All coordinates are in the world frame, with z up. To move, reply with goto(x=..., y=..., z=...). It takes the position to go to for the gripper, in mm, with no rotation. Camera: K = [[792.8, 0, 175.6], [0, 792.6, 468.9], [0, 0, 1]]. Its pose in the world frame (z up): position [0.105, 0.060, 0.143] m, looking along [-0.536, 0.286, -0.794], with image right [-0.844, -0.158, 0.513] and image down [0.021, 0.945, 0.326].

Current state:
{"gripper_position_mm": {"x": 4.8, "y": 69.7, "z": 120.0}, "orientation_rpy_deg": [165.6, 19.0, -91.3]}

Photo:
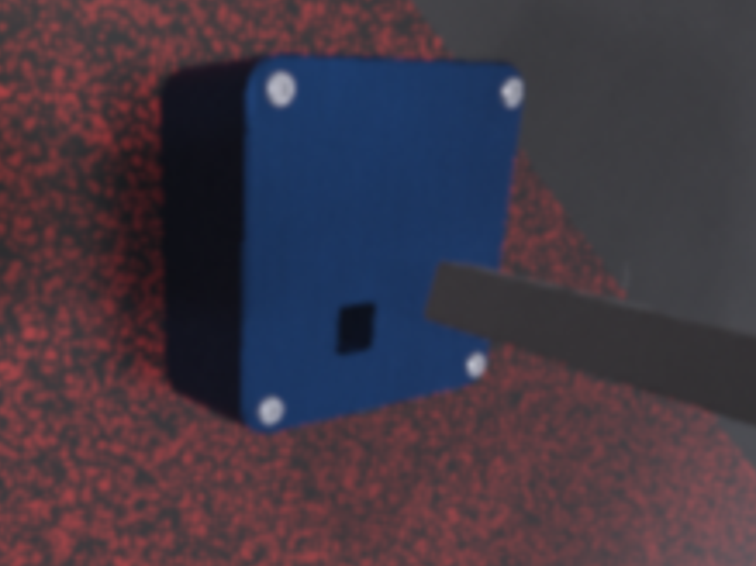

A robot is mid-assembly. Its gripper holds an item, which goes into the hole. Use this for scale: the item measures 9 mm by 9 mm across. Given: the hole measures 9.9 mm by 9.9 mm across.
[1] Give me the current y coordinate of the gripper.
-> 69.7
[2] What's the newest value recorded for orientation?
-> [165.6, 19.0, -91.3]
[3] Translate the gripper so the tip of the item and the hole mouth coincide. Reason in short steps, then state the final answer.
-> Now at {"x": 4.8, "y": 69.7, "z": 120.0}
Move by {"x": -10.2, "y": 10.2, "z": -28.6}
x: 4.8 - 10.2 = -5.4
y: 69.7 + 10.2 = 79.9
z: 120.0 - 28.6 = 91.4
Final answer: goto(x=-5.4, y=79.9, z=91.4)
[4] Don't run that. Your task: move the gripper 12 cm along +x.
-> goto(x=124.8, y=69.7, z=120.0)
